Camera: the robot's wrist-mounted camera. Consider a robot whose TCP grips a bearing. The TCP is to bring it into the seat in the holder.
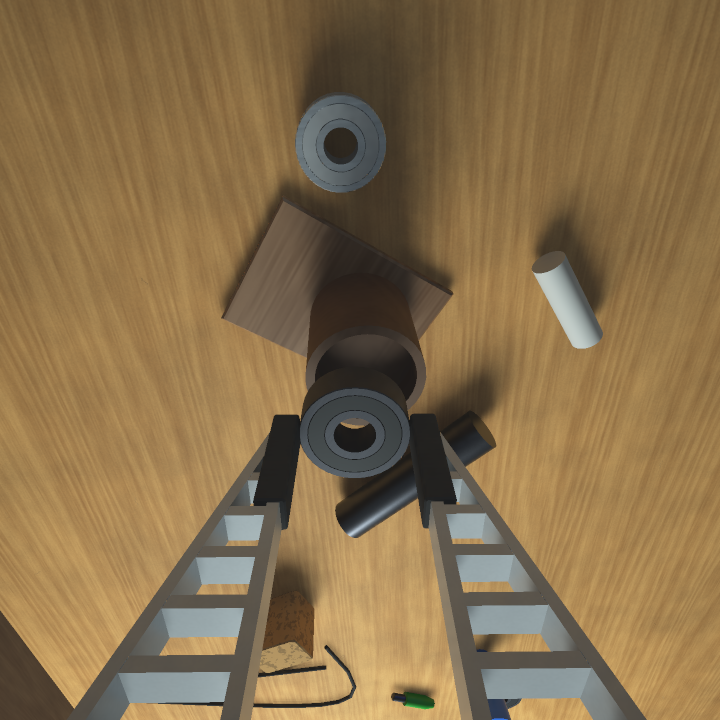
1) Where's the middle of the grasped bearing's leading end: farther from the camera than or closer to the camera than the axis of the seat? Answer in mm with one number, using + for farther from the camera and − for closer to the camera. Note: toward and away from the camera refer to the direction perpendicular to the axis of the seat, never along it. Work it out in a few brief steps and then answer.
Leading end at [354, 412], seat at [366, 378]
Gap along the axis ≈ 12.4 mm
Pushed straight in, it lands at [353, 390]
Its miss has a component of 10.5 px farther from the camera
Scale that way ≈ 2.34 px/mm
Offset = 10.5 / 2.34 = 4.5 mm
Final answer: 4.5

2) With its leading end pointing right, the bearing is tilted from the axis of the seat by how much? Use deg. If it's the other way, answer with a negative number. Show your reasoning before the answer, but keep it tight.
Leading end at [354, 412]
10 mm back along its center line: [354, 430]
If it were straight, that would be at [356, 432]
The difference has a component of 1.0 px left
At about 3.18 px/mm, that's 1.0 / 3.18 = 0.3 mm
Its tail end leans asin(0.3 / 10) = 2° that way, so its leading end points right
Final answer: 2

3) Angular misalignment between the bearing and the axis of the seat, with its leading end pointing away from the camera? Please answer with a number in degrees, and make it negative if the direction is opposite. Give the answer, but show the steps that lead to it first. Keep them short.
If it were straight, the bearing would be seen about 38° from end-on
It's seen about 34° from end-on
Its tail end leans 38 - 34 = 4° closer to the camera, so its leading end points farther from the camera
Final answer: 4

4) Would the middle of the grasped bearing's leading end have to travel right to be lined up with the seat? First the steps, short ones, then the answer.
Leading end at [354, 412], seat at [366, 378]
Gap along the axis ≈ 12.4 mm
Pushed straight in, it lands at [353, 390]
Its miss has a component of 13.5 px left
Scale that way ≈ 2.86 px/mm
Offset = 13.5 / 2.86 = 4.7 mm
Final answer: yes

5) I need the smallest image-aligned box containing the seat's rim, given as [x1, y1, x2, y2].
[315, 334, 416, 418]

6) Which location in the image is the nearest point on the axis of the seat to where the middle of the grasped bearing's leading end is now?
[368, 400]
